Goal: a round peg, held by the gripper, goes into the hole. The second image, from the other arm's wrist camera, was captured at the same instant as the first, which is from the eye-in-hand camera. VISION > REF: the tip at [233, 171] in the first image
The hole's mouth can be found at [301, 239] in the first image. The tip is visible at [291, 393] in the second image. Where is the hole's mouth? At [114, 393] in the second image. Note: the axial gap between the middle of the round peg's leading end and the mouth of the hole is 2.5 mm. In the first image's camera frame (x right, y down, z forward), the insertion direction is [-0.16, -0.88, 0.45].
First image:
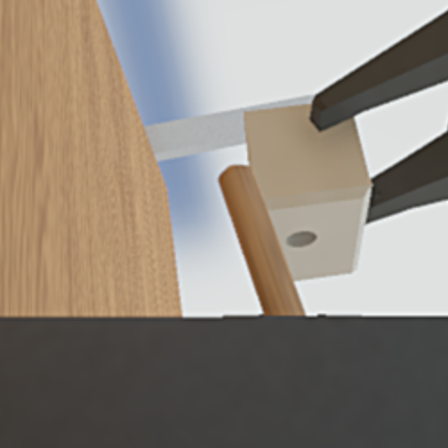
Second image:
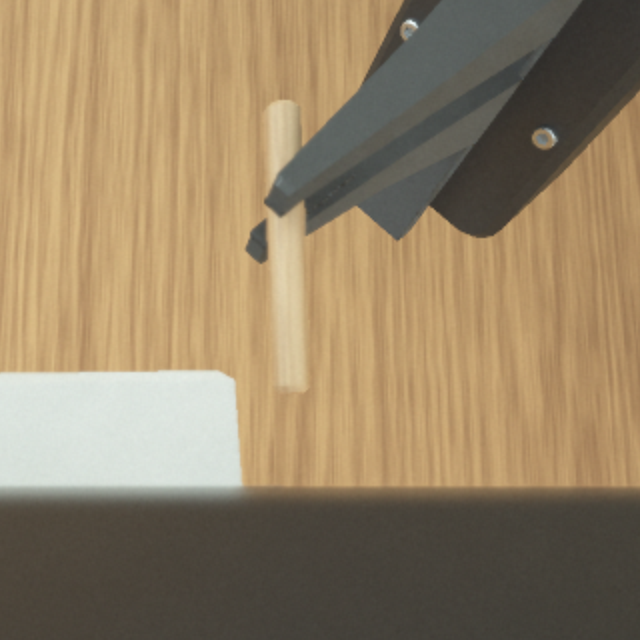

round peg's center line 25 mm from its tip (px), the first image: [279, 300]
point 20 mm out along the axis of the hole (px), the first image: [317, 327]
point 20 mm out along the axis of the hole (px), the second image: [109, 266]
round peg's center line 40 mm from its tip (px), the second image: [283, 155]
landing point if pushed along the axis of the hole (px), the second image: [293, 408]
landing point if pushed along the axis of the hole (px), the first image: [231, 158]
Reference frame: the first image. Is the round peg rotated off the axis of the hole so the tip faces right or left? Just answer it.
left
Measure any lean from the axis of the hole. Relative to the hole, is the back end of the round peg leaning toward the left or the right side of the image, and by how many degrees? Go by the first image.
Toward the right side, 9 degrees
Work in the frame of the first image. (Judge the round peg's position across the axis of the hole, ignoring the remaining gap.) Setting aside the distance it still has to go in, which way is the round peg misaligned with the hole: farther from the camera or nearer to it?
Nearer
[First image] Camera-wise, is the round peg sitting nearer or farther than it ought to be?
nearer
